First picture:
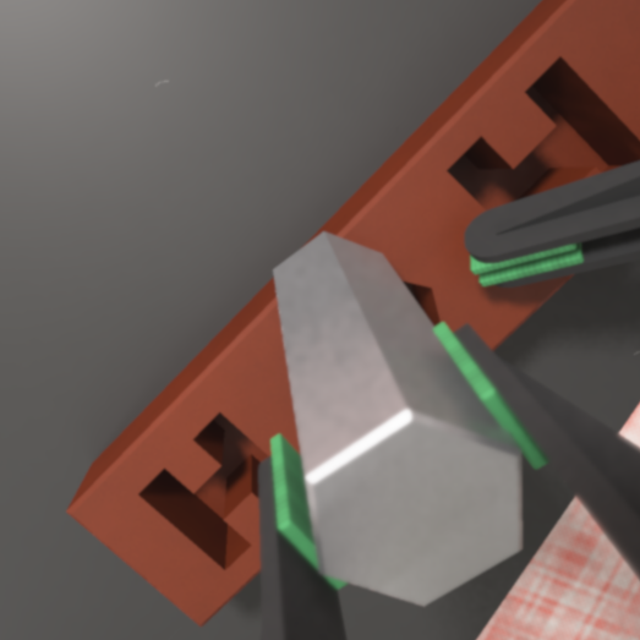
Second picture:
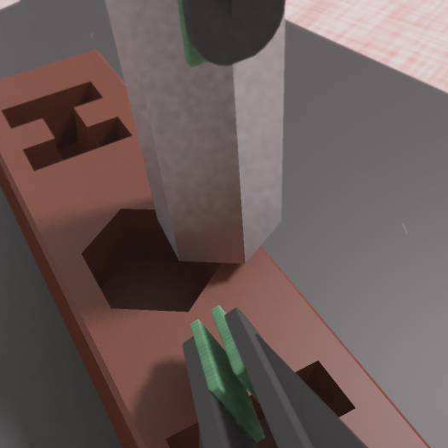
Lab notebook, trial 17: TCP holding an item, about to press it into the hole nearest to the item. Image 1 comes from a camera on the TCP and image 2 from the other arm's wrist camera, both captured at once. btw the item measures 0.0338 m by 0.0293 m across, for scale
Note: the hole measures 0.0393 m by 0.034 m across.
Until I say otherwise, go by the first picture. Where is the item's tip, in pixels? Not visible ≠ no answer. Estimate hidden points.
(330, 289)
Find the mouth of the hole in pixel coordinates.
(380, 338)
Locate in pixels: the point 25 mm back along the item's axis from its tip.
(344, 327)
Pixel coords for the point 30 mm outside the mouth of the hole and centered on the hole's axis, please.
(406, 370)
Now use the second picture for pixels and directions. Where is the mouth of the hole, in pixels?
(151, 256)
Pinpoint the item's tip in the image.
(217, 222)
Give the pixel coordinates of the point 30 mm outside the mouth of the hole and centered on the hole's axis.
(152, 178)
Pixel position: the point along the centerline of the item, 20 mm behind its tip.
(211, 169)
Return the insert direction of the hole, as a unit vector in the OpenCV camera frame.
[0.06, 0.63, 0.78]
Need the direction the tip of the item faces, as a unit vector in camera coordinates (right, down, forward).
[0.22, 0.65, 0.73]
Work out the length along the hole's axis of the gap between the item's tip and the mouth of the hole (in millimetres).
3
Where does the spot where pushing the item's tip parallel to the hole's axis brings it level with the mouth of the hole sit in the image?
(216, 229)
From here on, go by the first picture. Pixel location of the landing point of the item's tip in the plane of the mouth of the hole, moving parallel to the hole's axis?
(329, 287)
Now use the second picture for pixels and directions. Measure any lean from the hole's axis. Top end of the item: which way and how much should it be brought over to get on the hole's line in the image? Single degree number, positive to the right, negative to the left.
10°
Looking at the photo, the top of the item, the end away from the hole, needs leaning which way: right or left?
right
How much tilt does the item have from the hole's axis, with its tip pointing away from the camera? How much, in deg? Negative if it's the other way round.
-1
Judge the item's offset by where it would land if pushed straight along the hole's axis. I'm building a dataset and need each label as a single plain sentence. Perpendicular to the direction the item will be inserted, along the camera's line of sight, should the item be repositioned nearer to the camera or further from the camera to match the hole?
It should be repositioned nearer to the camera.
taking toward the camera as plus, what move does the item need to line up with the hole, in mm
+11 mm
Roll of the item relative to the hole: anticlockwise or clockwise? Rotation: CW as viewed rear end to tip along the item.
Clockwise
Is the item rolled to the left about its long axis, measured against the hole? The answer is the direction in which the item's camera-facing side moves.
Yes
